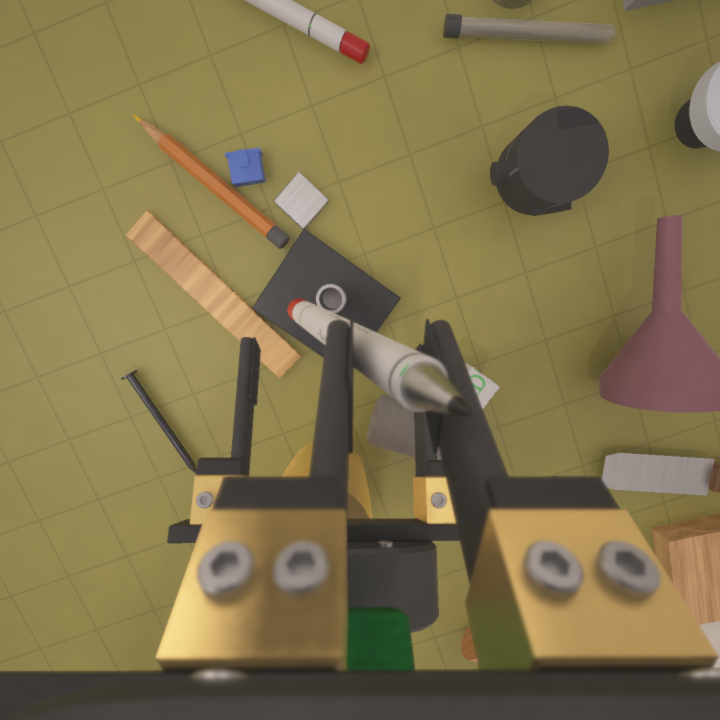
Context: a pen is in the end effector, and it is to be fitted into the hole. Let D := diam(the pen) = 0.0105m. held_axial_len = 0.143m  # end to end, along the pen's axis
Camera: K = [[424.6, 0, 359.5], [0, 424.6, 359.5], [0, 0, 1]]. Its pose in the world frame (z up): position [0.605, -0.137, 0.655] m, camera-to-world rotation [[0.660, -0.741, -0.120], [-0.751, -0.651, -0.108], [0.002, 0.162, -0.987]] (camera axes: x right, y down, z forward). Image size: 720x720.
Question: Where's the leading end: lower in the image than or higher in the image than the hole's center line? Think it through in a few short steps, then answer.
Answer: Leading end at (298, 309), hole at (330, 299)
Gap along the axis ≈ 29.1 mm
Pushed straight in, it lands at (306, 307)
Its miss has a component of 8.3 px toward the bottom of the picture
Scale that way ≈ 1.91 px/mm
Offset = 8.3 / 1.91 = 4.3 mm
Answer: lower

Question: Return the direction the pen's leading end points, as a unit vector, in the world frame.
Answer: [-0.16, 0.28, -0.95]

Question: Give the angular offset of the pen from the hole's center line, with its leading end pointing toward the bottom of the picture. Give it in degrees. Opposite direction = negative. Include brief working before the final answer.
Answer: Leading end at (298, 309)
50 mm back along its center line: (323, 325)
If it were straight, that would be at (278, 316)
The difference has a component of 9.3 px toward the bottom of the picture
At about 2.88 px/mm, that's 9.3 / 2.88 = 3.2 mm
Its back end leans asin(3.2 / 50) = 4° that way, so its leading end points toward the top of the picture
Answer: -4

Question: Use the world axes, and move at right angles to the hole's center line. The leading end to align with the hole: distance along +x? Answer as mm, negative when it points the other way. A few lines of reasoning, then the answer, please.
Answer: Move right ≈ 12.9 mm, along [0.66, -0.75, 0.00]
Move toward the bottom of the picture ≈ -4.3 mm, along [-0.75, -0.66, 0.00]
x: 12.9 × 0.66 + -4.3 × -0.75 = 11.7 mm
Answer: 11.7

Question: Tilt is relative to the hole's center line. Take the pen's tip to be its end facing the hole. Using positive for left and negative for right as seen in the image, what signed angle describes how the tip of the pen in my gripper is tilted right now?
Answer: 18°

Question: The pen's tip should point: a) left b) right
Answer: b

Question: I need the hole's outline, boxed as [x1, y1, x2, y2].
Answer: [319, 287, 342, 310]

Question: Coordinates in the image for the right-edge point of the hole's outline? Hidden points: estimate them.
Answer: (342, 299)

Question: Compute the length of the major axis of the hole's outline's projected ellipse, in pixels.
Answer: 23

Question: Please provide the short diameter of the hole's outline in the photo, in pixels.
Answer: 23

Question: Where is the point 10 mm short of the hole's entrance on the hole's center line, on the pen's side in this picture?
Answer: (329, 299)

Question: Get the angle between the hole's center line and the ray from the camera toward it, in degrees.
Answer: 4

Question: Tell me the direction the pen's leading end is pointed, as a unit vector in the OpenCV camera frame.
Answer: [-0.31, -0.22, 0.92]
